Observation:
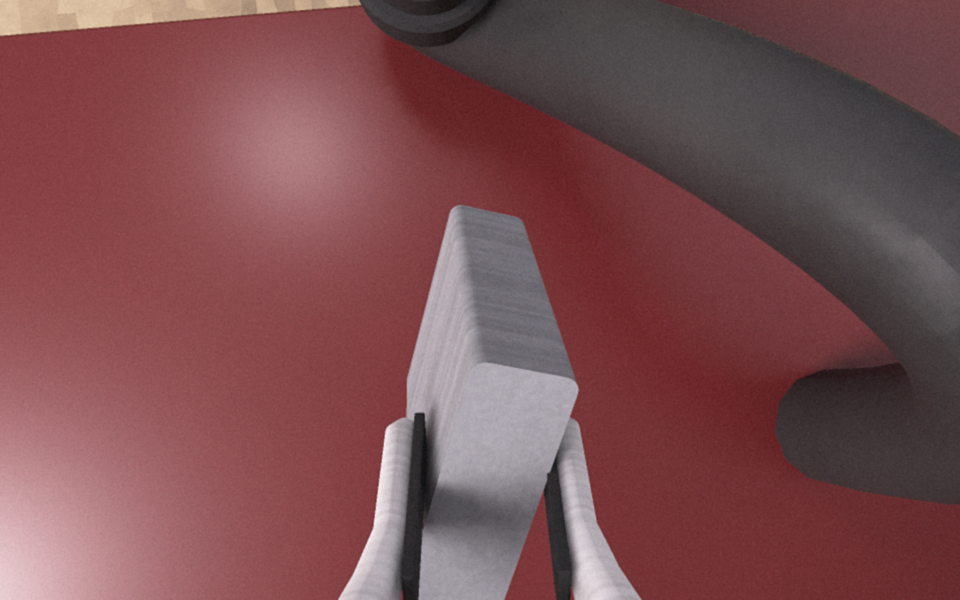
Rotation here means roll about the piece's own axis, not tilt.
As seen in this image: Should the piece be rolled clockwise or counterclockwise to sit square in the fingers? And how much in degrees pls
16° counterclockwise
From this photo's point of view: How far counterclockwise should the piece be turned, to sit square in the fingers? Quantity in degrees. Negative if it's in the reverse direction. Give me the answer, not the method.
+16
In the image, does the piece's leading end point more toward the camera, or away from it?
Away
